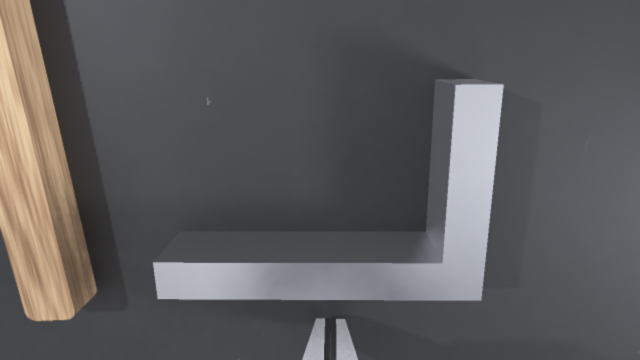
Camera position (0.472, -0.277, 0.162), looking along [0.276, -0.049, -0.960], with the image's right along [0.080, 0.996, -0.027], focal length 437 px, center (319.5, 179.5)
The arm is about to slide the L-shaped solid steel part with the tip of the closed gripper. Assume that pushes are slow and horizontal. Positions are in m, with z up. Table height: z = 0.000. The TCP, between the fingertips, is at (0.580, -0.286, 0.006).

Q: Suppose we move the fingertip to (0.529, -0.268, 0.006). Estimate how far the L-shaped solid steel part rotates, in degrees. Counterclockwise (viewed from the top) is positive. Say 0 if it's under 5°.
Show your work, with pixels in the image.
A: The push goes from (330, 327) to (368, 207).
In the image, it goes mostly up.
The center of mass is at (364, 232). Projected to the push's height, it's at (363, 224).
The push's line passes through the center of mass.
Pushing up, through the center of mass, slides it with almost no turn.
Answer: 0

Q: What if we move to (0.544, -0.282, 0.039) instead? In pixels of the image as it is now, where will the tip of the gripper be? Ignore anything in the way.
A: (334, 289)
